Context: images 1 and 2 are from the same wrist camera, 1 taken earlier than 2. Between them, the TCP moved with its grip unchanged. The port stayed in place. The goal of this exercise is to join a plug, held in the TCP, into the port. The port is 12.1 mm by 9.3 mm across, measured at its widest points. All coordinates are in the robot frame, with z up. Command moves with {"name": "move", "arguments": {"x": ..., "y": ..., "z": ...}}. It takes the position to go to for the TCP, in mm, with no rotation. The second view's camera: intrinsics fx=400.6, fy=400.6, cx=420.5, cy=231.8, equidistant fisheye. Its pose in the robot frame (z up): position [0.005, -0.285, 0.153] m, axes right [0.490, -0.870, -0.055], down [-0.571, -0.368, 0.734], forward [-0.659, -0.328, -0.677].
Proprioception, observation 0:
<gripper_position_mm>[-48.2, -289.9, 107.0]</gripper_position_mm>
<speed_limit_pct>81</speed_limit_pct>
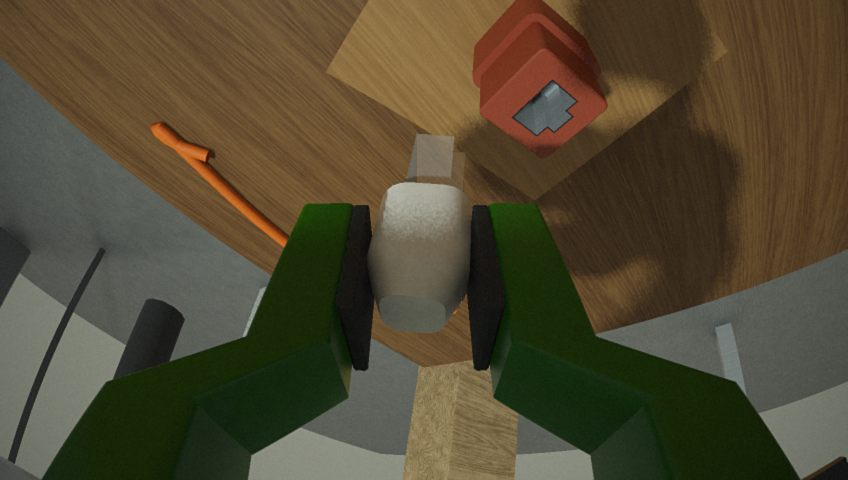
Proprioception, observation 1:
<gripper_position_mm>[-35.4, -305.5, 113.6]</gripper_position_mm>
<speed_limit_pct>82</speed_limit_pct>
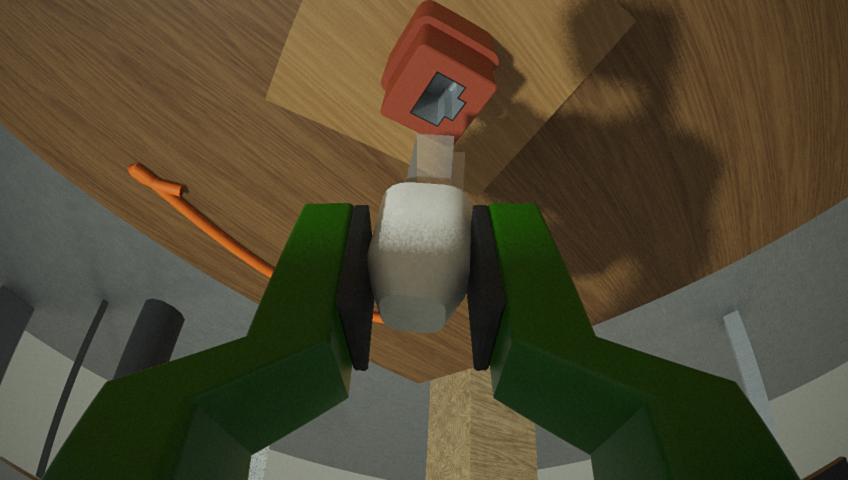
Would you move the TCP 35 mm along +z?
{"name": "move", "arguments": {"x": -35.4, "y": -305.5, "z": 148.6}}
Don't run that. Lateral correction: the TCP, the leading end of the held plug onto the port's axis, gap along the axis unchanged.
{"name": "move", "arguments": {"x": -35.3, "y": -305.4, "z": 113.6}}
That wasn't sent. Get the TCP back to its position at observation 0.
{"name": "move", "arguments": {"x": -48.2, "y": -289.9, "z": 107.0}}
